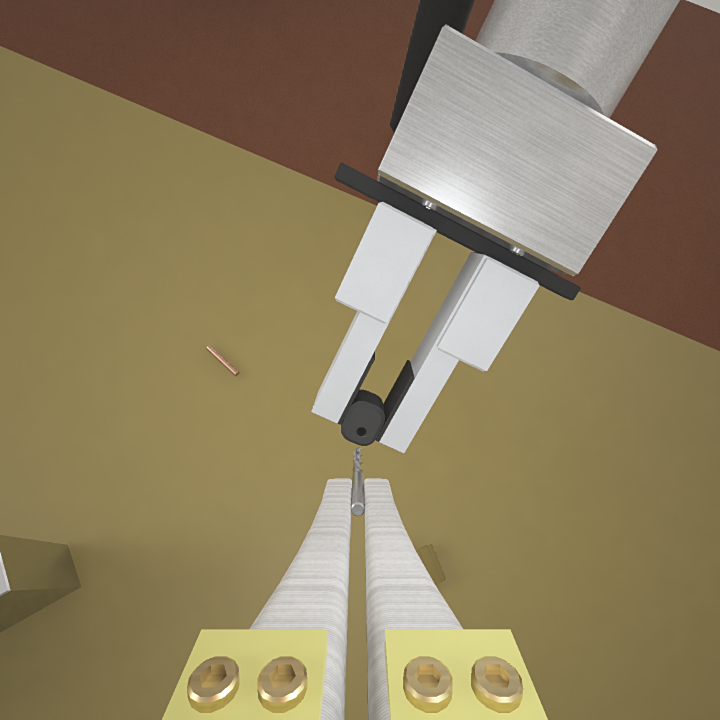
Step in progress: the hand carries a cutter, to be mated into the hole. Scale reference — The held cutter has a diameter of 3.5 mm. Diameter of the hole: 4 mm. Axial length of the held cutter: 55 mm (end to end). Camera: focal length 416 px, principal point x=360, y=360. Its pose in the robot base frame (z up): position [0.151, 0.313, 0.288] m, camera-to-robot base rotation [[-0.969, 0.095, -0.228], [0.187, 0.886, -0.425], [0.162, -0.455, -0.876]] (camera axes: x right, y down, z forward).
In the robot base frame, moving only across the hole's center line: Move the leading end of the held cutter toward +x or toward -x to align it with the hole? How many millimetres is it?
1 mm -x
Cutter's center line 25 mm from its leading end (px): x=357, y=471

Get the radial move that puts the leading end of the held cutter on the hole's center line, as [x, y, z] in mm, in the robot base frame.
[-1.2, 0.6, -0.1]
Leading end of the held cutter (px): x=358, y=450

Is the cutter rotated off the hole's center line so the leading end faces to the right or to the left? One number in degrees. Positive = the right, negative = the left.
0
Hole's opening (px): x=361, y=432

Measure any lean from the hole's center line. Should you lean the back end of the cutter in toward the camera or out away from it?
away

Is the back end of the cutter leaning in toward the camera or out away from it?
toward
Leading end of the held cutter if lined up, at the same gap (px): x=361, y=451

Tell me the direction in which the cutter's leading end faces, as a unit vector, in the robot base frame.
[-0.23, -0.47, -0.85]
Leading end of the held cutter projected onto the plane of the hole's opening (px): x=358, y=431
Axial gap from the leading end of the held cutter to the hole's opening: 18 mm
